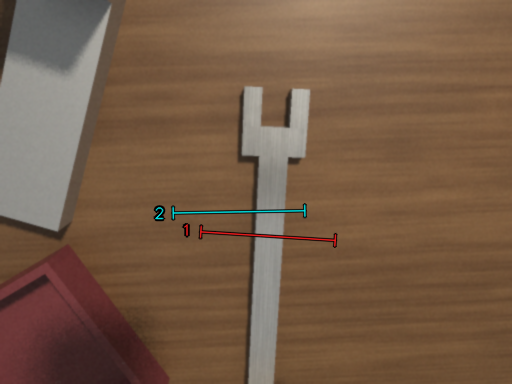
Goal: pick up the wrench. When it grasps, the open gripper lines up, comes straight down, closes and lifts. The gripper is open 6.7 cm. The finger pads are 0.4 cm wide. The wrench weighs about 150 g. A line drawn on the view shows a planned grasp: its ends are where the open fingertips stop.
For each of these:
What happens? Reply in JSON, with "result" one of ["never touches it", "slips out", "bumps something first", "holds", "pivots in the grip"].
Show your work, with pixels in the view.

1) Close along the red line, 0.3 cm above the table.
Open fingertips: [200, 231] and [335, 240]
Way in: clear.
The fingers overlap it by 0.5 cm from their tips.
Width at the pads: 1.3 cm
Once gripped, the pads press on it head-on.
Weight: about 150 g
Center of mass: [268, 239], 0.2 cm horizontally from the middle of where it's gripped
The pads can hold that.
Answer: {"result": "holds"}
